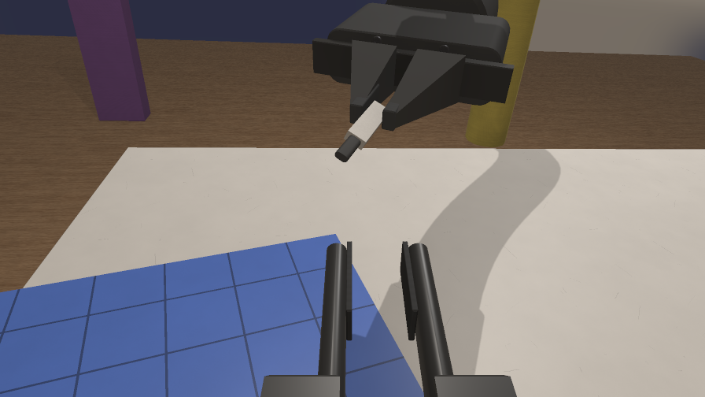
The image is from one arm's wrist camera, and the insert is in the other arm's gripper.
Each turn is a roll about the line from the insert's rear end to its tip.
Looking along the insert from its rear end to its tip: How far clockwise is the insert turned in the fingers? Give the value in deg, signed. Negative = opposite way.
-25
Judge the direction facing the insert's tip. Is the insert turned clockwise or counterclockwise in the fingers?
clockwise
